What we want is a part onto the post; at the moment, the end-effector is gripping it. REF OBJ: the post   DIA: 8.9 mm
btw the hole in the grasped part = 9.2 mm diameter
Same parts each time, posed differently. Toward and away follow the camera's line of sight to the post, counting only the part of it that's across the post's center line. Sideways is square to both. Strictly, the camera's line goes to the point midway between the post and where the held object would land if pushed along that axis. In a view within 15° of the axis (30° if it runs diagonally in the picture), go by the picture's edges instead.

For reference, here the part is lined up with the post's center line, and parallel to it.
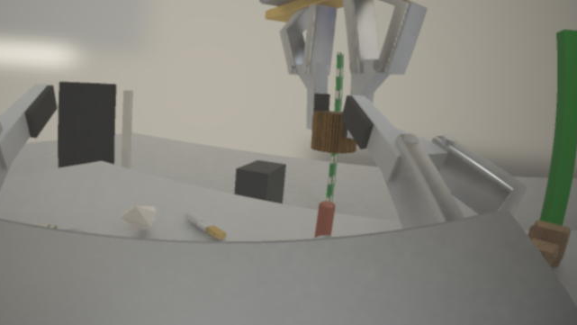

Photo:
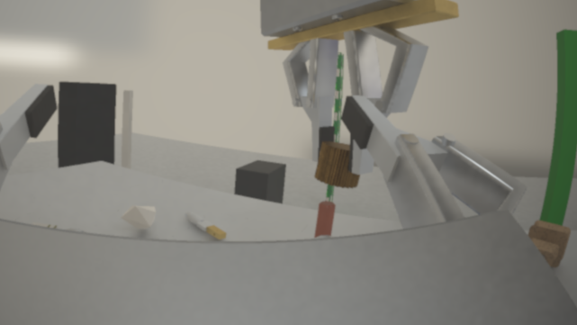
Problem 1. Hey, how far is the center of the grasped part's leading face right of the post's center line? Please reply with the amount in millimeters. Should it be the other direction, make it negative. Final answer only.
3

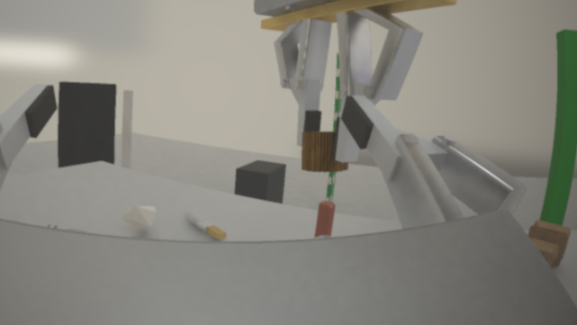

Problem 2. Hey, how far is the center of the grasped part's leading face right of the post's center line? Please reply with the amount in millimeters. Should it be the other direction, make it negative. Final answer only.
-3

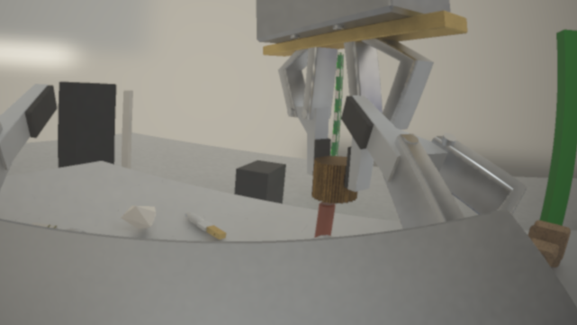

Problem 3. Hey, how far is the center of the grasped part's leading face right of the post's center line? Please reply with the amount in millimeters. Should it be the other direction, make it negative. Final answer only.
3

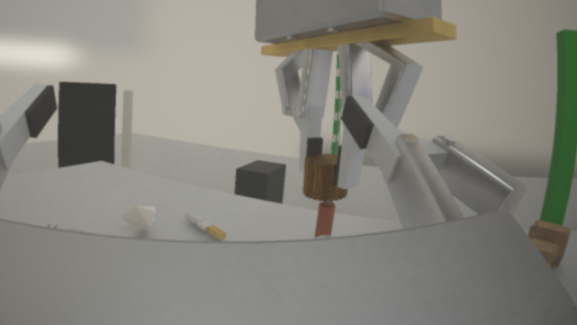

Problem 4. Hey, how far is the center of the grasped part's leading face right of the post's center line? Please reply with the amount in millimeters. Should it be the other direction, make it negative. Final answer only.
-2

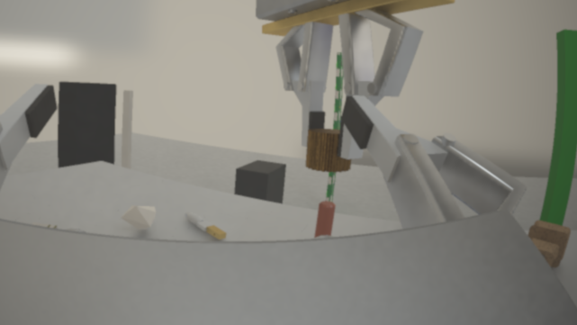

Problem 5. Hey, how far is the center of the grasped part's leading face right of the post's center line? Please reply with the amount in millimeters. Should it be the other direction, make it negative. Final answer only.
-2

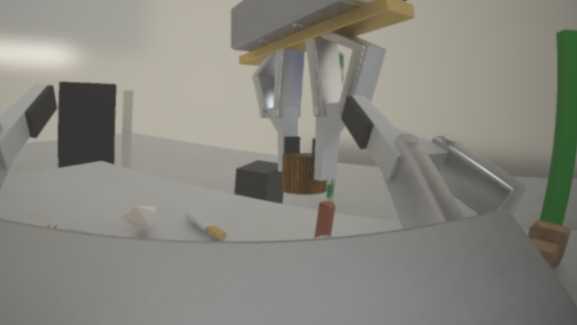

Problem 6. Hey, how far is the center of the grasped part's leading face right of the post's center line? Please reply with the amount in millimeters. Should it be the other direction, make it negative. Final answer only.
-13

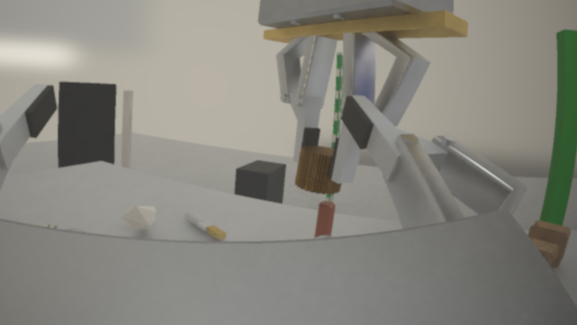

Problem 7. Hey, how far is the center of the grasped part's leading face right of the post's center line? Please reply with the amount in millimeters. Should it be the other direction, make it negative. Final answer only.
-6
